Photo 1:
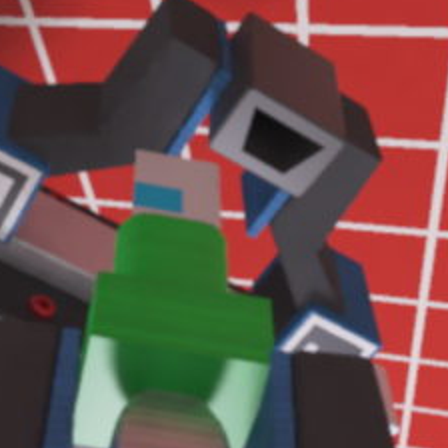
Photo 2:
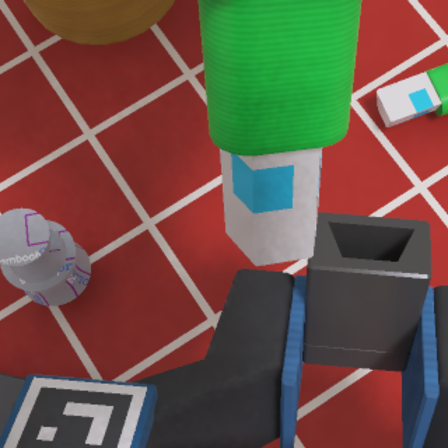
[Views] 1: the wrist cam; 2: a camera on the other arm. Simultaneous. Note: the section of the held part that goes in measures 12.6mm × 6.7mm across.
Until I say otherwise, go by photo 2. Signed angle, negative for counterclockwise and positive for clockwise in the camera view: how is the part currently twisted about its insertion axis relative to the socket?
-20°
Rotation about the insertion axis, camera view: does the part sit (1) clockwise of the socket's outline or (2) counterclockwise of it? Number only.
2
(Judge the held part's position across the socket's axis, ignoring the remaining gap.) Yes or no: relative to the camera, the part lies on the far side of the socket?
No
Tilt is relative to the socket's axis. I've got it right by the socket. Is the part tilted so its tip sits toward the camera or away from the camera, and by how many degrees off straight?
Tip toward the camera, 2°
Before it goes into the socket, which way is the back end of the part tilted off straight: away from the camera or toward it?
The back end is tilted 2° away from the camera.
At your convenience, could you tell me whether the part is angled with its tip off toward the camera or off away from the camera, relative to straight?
Toward
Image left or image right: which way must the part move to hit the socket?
Image right
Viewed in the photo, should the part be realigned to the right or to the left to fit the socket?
Right
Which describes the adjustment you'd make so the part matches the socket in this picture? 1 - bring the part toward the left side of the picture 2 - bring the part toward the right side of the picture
2
